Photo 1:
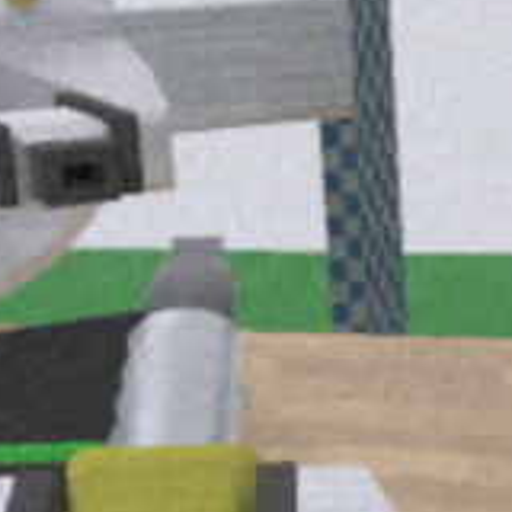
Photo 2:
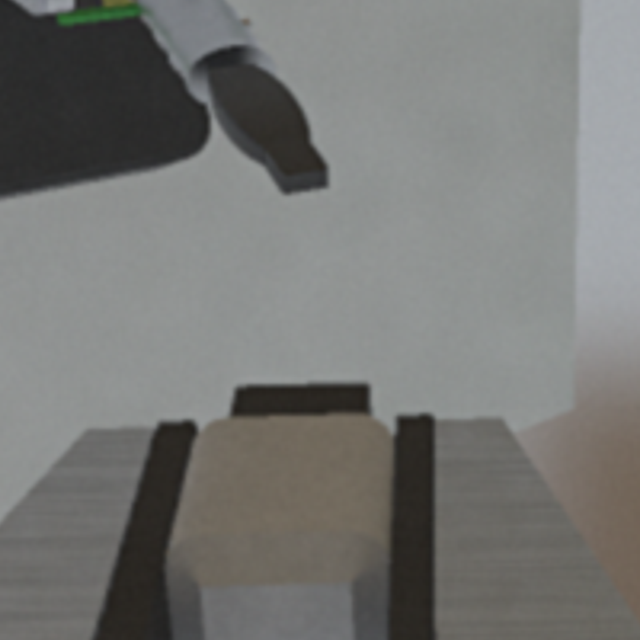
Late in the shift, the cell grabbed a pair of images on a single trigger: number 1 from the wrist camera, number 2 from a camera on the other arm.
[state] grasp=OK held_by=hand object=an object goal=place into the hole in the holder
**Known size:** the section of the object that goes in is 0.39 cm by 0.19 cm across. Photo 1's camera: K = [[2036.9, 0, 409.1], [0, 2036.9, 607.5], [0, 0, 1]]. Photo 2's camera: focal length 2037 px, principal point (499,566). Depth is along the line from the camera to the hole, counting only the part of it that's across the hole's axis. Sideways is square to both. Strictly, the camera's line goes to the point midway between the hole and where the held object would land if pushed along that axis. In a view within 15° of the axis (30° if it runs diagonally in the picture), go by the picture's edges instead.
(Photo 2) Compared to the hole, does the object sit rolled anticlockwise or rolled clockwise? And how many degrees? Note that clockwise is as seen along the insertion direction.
0.0 degrees

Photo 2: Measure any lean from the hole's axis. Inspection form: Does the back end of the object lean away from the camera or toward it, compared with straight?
The back end leans 4.5° toward the camera.

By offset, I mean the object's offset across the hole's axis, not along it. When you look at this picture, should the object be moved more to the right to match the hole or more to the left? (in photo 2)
right

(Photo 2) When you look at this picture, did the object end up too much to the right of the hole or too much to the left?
left

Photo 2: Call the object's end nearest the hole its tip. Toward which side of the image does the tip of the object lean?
Right
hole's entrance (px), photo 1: (83,175)
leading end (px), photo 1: (197,245)
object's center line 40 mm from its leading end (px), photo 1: (174,448)
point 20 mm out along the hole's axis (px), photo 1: (136,200)
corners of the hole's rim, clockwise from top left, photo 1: (60,165), (103,161), (105,184), (62,189)
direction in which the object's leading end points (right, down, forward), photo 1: [-0.05, -0.47, 0.88]
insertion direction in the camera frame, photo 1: [-0.39, -0.30, 0.87]
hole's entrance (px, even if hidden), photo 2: (305,426)
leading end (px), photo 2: (307,182)
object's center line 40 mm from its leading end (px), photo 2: (181,3)
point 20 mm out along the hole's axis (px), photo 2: (321,304)
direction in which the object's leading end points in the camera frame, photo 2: [0.37, 0.56, -0.74]
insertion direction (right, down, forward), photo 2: [0.03, 0.48, -0.88]
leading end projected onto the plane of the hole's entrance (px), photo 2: (265,428)
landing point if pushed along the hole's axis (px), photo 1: (59,177)

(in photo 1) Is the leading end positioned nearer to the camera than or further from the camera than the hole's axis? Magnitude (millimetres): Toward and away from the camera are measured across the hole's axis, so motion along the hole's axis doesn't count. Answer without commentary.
nearer, 2 mm
